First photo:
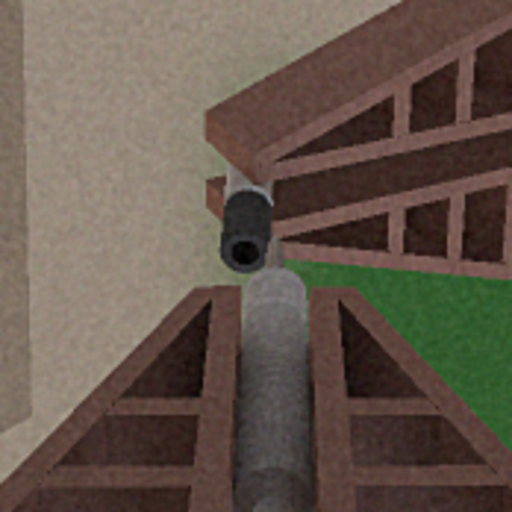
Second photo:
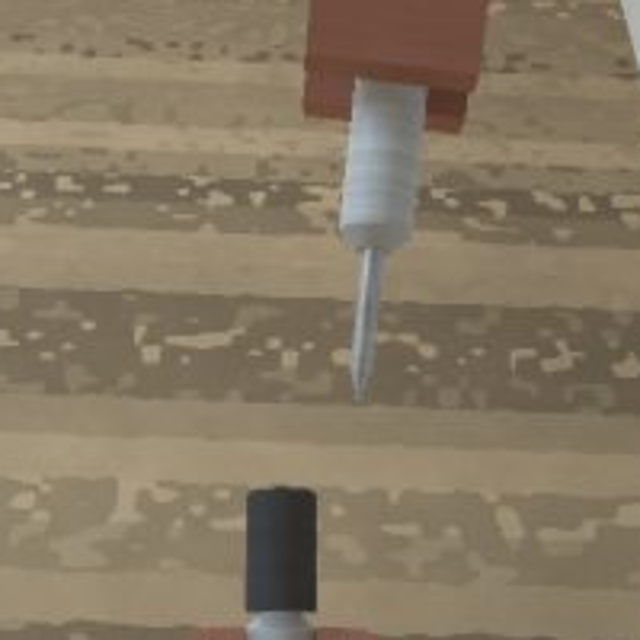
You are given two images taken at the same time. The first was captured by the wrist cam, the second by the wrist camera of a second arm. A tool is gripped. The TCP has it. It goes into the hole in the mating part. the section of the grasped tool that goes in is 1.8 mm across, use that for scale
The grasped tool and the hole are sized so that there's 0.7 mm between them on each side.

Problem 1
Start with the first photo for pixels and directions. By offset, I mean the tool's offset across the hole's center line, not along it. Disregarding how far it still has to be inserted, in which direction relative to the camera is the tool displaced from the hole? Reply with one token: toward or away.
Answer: toward

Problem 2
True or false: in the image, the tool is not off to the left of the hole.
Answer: True

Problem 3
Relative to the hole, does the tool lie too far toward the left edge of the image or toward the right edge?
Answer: It lies too far toward the right edge.

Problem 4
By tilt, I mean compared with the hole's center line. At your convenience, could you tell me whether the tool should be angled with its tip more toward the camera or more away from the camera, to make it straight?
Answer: Toward

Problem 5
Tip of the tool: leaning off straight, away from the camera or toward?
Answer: Away

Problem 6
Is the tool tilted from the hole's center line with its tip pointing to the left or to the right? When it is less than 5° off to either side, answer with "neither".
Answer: neither
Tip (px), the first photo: (275, 236)
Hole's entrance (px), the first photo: (245, 253)
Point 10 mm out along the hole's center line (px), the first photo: (242, 300)
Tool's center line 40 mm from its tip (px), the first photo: (273, 438)
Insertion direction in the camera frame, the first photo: [-0.03, -0.39, 0.92]
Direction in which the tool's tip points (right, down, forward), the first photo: [-0.04, -0.29, 0.96]
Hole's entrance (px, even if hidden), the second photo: (282, 490)
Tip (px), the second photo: (357, 401)
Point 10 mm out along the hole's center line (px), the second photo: (283, 371)
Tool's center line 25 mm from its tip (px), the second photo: (388, 111)
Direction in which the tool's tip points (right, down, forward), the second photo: [-0.10, 0.98, -0.19]
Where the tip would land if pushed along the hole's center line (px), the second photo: (357, 486)
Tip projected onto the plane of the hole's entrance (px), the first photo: (276, 206)

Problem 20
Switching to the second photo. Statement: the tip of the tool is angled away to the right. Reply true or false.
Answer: false

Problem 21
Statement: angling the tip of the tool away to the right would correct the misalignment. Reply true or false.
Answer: true

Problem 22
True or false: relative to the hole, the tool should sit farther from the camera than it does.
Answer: True

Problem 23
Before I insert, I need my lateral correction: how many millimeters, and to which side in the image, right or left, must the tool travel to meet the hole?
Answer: 6 mm, left

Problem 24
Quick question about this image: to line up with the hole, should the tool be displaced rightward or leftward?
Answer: It should be displaced leftward.
